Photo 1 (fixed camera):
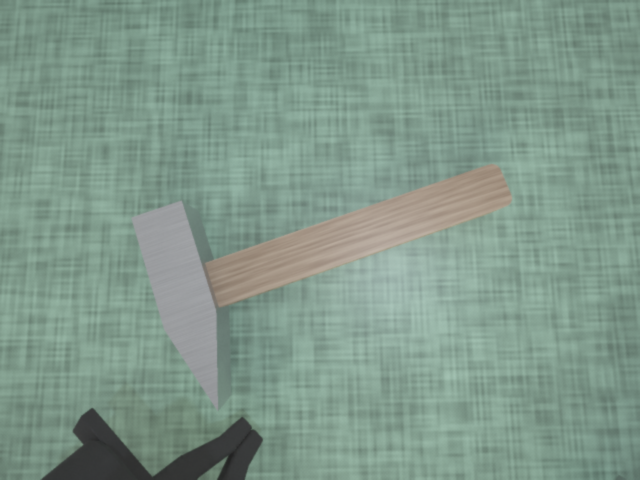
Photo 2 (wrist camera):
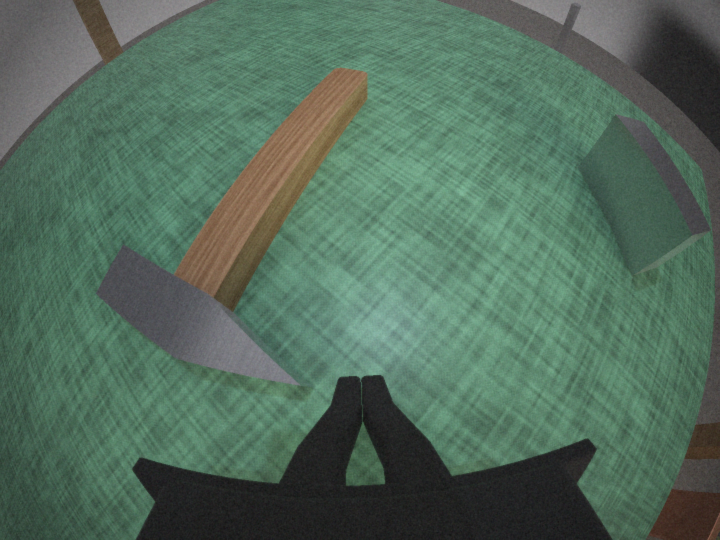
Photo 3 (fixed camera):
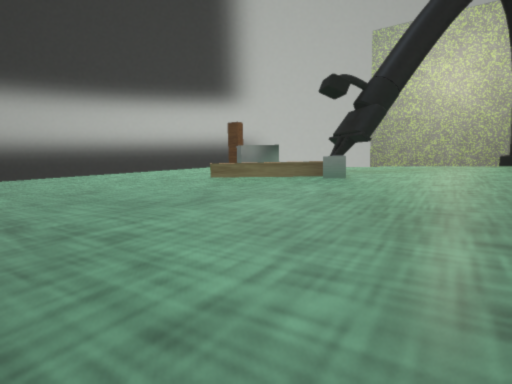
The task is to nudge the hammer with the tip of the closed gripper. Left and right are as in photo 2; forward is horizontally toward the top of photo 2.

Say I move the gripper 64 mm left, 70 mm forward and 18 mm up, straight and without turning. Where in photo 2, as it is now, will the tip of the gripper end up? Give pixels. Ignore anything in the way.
(219, 215)

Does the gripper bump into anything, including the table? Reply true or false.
true
